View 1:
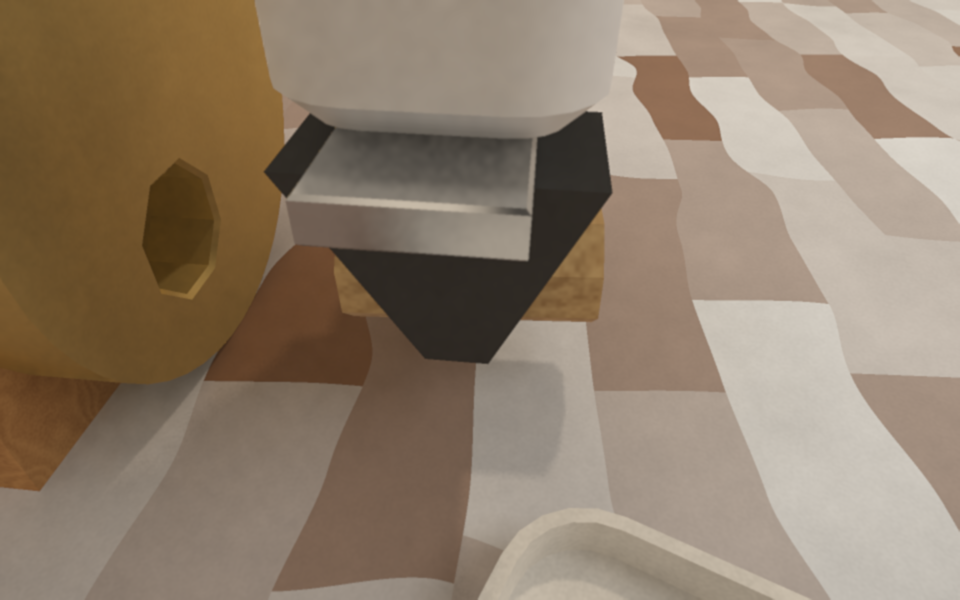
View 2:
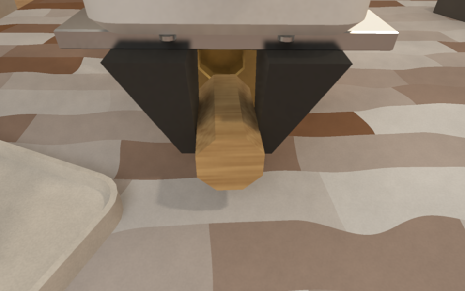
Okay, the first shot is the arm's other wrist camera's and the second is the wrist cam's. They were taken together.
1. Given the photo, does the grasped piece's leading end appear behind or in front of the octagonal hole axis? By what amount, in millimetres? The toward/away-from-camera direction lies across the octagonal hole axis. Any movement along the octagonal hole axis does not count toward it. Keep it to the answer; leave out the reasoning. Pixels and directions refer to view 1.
Behind, 4.7 mm

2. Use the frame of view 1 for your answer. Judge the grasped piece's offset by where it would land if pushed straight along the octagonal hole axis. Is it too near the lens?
No

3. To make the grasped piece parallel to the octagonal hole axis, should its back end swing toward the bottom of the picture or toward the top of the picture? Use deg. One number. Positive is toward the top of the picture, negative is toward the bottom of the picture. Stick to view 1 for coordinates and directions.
-3

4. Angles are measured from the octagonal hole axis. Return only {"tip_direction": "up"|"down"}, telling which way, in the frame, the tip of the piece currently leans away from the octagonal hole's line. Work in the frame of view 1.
{"tip_direction": "down"}

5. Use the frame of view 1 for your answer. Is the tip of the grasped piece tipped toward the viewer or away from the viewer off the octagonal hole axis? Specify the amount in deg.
Toward, 1°
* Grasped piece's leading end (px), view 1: (351, 256)
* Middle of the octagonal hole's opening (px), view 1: (185, 231)
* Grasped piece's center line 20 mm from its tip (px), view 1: (449, 258)
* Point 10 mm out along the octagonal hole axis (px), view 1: (234, 234)
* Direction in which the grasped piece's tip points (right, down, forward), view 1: [-1.00, -0.02, 0.06]
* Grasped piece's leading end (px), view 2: (224, 97)
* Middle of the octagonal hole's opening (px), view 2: (221, 59)
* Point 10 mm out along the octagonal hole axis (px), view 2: (220, 67)
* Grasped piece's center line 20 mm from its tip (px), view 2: (226, 120)
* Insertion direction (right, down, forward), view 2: [-0.01, -0.63, 0.78]
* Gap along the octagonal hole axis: 32.6 mm
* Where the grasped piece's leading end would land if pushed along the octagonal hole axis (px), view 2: (224, 68)
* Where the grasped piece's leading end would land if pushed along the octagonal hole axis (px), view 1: (197, 245)

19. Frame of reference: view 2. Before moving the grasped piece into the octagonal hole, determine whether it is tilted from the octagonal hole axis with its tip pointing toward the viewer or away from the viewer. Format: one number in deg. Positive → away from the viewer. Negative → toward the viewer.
1

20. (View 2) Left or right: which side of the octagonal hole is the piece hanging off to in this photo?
right

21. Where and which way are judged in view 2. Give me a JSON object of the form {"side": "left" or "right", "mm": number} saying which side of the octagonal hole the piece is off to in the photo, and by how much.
{"side": "right", "mm": 2.3}
